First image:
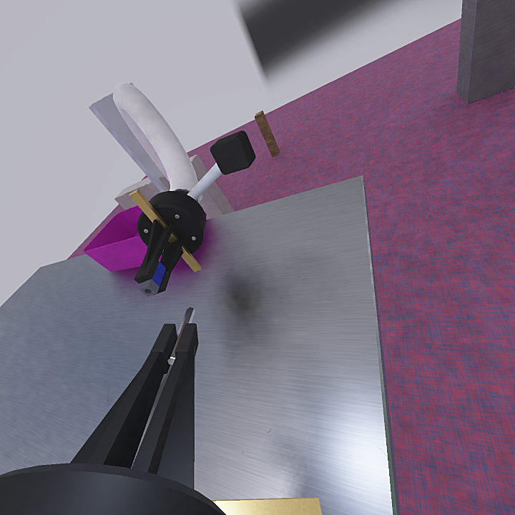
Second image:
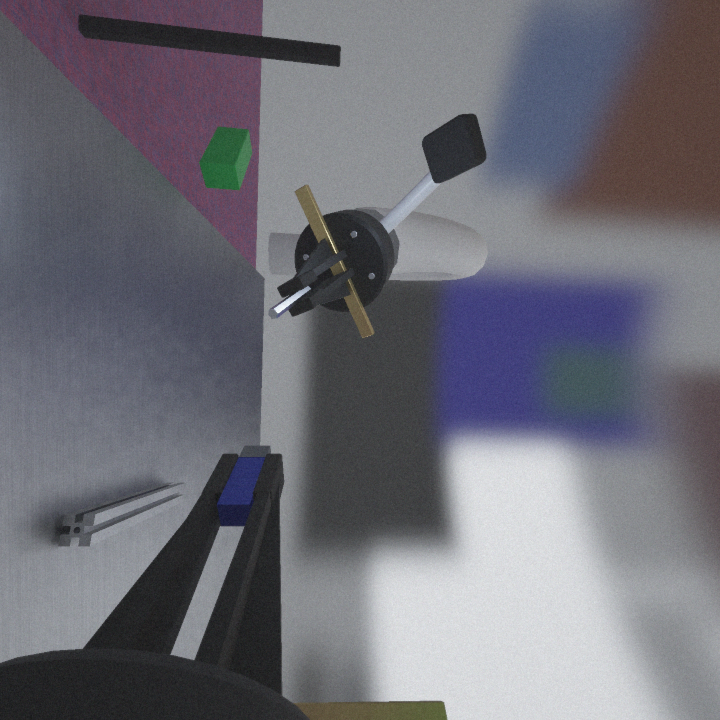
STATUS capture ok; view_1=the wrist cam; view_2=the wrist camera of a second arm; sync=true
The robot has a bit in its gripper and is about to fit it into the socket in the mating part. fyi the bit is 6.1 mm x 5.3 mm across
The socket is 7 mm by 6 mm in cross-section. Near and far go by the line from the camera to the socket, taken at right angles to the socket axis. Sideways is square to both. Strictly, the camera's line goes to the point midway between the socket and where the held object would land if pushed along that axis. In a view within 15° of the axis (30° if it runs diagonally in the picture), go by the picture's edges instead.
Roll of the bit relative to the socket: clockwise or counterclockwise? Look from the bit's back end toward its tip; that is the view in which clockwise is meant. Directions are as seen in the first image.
clockwise

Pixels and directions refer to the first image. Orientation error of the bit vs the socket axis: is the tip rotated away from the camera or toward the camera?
away

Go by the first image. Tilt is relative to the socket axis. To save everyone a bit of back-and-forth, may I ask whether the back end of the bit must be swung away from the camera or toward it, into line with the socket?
Away

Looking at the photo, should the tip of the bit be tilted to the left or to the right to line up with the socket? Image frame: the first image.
To the left.

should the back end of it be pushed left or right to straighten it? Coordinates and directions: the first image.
right

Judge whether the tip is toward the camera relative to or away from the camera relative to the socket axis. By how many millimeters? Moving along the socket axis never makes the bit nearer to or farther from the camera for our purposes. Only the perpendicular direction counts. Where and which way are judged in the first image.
toward, 42.2 mm

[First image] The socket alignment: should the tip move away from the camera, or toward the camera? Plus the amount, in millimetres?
away, 42.2 mm
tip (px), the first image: (191, 310)
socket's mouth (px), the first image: (148, 291)
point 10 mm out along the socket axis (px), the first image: (144, 299)
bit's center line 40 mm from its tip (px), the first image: (175, 351)
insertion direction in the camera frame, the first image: [-0.04, -0.63, 0.77]
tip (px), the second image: (272, 314)
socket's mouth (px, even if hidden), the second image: (258, 455)
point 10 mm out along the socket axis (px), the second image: (263, 441)
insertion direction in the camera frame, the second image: [0.02, 0.38, -0.93]
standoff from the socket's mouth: 42.9 mm
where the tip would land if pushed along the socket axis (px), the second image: (250, 341)
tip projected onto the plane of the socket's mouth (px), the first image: (199, 270)

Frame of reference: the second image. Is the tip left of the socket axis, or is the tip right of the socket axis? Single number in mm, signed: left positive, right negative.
25.2

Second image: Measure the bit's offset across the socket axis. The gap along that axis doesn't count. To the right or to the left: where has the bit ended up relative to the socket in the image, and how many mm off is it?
To the left, 25.2 mm
